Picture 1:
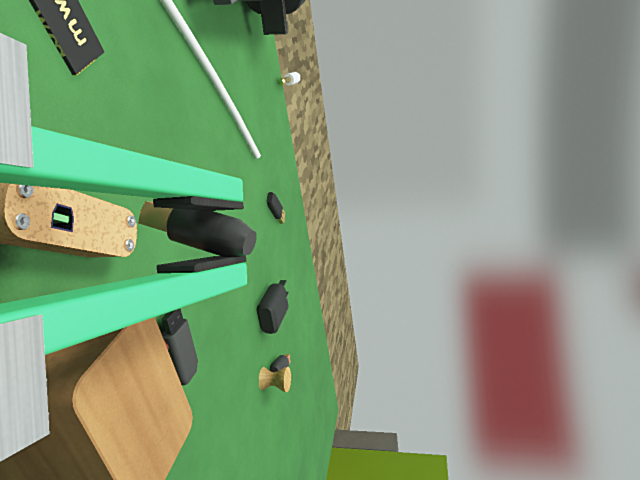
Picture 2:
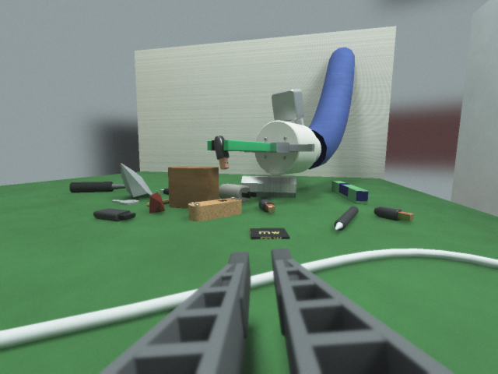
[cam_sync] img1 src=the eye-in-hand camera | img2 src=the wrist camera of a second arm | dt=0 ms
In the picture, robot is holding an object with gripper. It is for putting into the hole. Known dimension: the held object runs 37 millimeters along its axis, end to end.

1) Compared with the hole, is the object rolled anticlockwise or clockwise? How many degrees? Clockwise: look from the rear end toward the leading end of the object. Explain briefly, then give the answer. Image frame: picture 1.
Across its leading end, its midline runs from (145, 223) to (150, 201)
Matched to the hole, that would run from (143, 222) to (151, 201)
So it's rolled about 11° anticlockwise
=> 11 deg anticlockwise

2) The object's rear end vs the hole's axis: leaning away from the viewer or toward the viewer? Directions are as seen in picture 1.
toward

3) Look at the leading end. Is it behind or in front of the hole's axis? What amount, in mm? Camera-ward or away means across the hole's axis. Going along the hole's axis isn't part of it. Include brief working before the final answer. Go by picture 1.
Picture 1: leading end at (147, 212), hole at (63, 217)
Picture 2: leading end at (225, 168), hole at (223, 200)
Let g be the gap along the axis, d the offset away from picture 1's camera, and s the offset downward in picture 1
s ≈ -0.2 mm
In picture 1 it looks 23.8 mm out along the axis: 0.73 g + 0.68 d = 23.8
In picture 2 it looks 35.9 mm out along the axis: 0.98 g - 0.14 d + 0.12 s = 35.9
Solving: g = 36.1 mm, d = -3.8 mm
=> 3.8 mm in front
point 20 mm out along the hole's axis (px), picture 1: (112, 214)
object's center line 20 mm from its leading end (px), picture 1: (201, 228)
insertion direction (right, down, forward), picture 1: [-0.98, 0.04, 0.22]
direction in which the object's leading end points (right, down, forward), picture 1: [-0.94, -0.27, 0.22]
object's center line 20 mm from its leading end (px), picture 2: (221, 151)
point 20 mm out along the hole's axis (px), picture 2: (223, 183)
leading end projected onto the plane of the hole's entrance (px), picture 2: (225, 200)
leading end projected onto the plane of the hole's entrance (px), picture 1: (54, 217)

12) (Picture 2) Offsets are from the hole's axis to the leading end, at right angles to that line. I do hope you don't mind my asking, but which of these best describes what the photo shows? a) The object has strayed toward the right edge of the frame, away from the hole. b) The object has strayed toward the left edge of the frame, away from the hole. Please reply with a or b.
a

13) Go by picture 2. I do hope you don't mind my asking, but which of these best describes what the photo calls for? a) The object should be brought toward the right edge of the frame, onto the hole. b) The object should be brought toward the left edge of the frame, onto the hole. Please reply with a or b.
b
